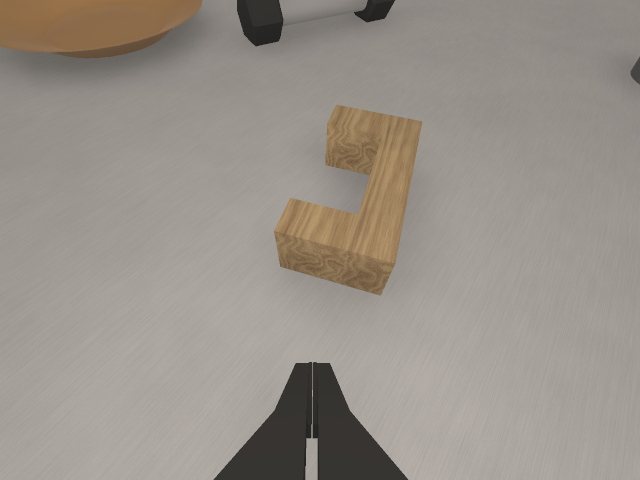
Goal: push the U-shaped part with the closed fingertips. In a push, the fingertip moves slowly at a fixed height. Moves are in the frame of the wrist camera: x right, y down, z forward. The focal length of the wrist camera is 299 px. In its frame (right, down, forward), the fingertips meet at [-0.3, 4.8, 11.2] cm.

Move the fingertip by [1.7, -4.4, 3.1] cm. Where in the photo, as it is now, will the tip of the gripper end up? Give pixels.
[349, 248]

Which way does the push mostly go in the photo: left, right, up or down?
up

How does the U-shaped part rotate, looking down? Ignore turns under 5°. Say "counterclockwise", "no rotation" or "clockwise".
no rotation
